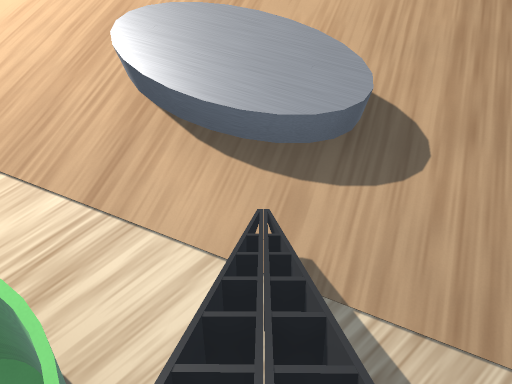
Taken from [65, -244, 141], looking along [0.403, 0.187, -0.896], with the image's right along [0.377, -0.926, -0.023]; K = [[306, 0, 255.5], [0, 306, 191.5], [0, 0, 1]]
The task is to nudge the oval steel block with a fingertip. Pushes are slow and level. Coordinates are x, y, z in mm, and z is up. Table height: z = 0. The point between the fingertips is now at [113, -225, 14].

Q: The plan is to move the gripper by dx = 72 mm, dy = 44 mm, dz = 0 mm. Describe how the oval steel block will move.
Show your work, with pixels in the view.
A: The push goes from [263, 213] to [238, 77].
In the view, it goes mostly up.
The center of mass is at [235, 68].
The push's line passes through the center of mass.
Pushing up, through the center of mass, slides it with almost no turn.
Answer: It slides along with almost no turn.

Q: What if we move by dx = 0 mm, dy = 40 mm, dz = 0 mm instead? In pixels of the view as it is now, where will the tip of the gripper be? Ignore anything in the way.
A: [184, 184]

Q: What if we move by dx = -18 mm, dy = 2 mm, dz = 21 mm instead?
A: [240, 231]

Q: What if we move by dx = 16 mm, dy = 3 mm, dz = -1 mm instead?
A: [269, 182]

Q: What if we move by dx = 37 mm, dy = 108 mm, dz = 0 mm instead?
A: [109, 90]

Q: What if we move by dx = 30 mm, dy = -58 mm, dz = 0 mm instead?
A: [406, 199]
